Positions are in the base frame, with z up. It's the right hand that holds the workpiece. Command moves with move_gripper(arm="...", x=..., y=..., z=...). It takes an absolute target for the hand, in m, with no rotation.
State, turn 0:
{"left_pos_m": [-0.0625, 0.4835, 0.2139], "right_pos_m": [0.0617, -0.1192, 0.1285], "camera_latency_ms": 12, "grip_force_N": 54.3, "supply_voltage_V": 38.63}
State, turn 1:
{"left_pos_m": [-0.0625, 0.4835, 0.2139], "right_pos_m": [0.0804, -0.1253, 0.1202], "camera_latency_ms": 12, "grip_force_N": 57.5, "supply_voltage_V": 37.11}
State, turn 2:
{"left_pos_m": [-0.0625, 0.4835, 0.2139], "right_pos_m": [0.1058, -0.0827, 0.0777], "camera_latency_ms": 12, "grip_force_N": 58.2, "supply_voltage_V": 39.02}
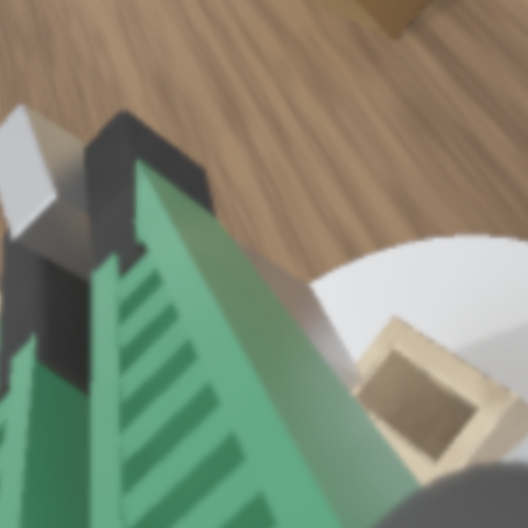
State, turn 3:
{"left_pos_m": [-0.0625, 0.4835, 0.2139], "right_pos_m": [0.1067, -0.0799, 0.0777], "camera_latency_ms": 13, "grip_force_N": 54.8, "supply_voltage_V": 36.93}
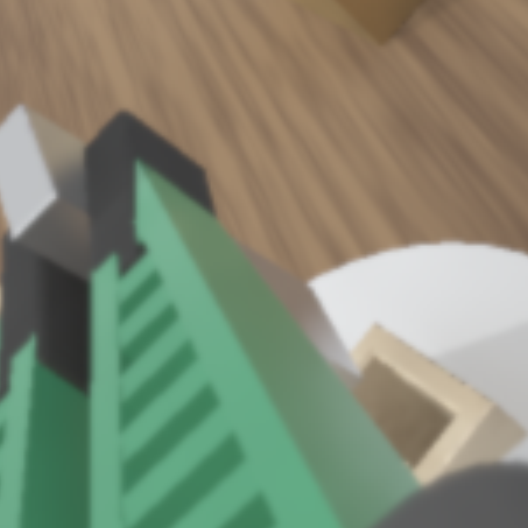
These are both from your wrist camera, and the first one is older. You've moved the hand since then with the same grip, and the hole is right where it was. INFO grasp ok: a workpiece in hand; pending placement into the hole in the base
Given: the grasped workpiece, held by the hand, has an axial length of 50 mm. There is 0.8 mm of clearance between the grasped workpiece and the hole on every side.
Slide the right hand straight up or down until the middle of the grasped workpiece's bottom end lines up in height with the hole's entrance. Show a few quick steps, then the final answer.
Now at [0.1067, -0.0799, 0.0777]
Move by [0.0000, 0.0000, -0.0087]
x: 0.1067 + 0.0000 = 0.1067
y: -0.0799 + 0.0000 = -0.0799
z: 0.0777 - 0.0087 = 0.0690
Answer: move_gripper(arm="right", x=0.1067, y=-0.0799, z=0.0690)
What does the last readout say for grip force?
54.8 N
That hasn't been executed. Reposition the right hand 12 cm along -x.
move_gripper(arm="right", x=-0.0133, y=-0.0799, z=0.0777)
